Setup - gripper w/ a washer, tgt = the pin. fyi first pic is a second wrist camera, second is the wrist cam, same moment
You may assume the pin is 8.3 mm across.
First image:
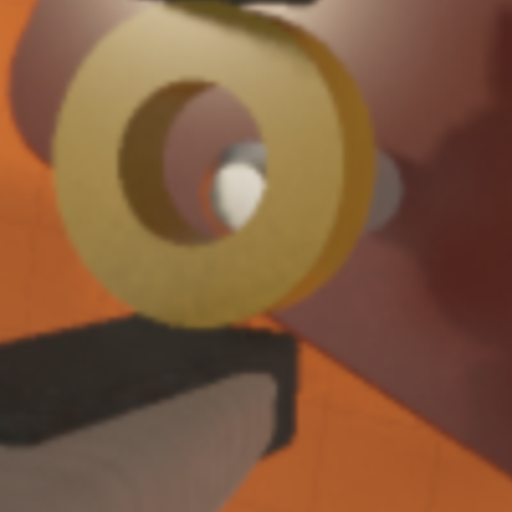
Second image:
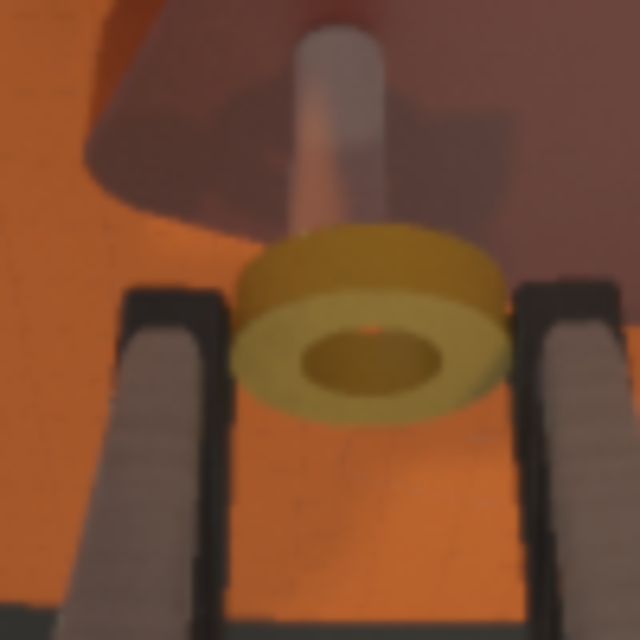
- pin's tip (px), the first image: (238, 196)
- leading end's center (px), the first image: (232, 162)
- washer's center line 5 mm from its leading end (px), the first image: (201, 163)
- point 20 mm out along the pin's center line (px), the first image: (96, 206)
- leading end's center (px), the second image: (370, 296)
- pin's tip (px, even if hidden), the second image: (339, 283)
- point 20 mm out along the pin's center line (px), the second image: (340, 490)
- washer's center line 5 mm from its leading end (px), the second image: (371, 345)
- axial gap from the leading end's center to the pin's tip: 1.4 mm
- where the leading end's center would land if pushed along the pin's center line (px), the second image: (369, 282)
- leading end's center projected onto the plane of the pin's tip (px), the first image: (240, 162)

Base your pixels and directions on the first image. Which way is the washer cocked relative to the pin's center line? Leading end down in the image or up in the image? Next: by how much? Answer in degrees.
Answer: 0.0 degrees

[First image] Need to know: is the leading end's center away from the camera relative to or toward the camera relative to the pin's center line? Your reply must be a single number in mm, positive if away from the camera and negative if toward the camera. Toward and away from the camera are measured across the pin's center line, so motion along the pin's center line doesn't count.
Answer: -0.3

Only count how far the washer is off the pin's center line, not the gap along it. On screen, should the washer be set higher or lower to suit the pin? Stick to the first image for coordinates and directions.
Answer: lower

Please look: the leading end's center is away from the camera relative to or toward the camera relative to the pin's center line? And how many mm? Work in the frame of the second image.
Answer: 0.0 mm
